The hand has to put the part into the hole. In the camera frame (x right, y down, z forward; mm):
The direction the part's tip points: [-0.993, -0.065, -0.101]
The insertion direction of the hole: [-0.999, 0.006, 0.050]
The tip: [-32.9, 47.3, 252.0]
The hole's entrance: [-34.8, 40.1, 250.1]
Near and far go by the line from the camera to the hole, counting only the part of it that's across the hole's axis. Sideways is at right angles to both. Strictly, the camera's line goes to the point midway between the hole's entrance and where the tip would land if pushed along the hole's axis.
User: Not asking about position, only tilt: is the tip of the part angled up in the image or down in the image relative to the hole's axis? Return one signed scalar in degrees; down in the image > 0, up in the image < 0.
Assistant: -3

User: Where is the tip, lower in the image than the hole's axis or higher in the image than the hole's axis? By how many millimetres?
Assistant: 6.8 mm lower

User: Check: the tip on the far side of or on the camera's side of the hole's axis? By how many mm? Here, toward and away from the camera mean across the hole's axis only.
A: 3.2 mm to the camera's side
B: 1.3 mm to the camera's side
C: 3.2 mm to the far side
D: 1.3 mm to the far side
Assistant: C

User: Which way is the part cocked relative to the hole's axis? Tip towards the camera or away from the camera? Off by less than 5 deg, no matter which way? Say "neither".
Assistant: Towards
